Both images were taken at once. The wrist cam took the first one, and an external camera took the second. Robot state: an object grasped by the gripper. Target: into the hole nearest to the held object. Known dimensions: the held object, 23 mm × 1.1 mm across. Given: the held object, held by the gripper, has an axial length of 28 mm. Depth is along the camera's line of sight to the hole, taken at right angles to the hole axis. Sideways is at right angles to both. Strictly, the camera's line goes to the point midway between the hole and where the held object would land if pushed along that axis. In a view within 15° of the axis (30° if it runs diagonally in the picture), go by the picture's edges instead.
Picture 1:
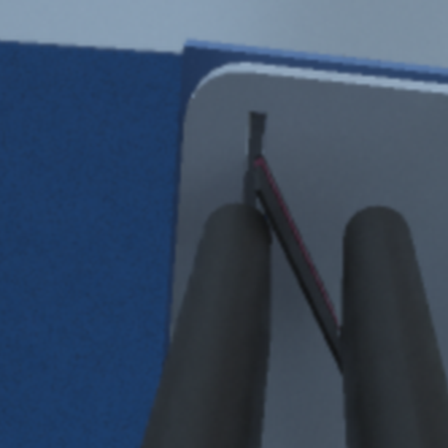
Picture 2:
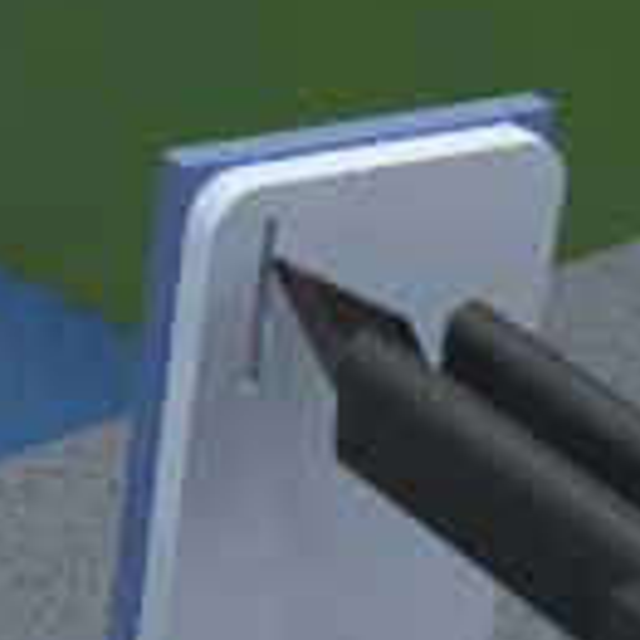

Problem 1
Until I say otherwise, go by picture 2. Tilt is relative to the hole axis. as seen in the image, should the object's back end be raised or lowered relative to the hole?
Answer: it should be lowered.
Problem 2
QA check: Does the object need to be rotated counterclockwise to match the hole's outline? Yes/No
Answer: No
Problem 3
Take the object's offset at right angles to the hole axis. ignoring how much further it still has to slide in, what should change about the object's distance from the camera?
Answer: make it closer
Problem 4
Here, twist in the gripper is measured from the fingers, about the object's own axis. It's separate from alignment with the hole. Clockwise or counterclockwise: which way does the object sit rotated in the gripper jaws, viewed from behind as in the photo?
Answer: Counterclockwise
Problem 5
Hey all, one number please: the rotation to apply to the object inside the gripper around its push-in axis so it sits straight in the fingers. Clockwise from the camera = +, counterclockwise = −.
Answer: 26°
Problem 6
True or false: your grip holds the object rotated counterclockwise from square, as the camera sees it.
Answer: True
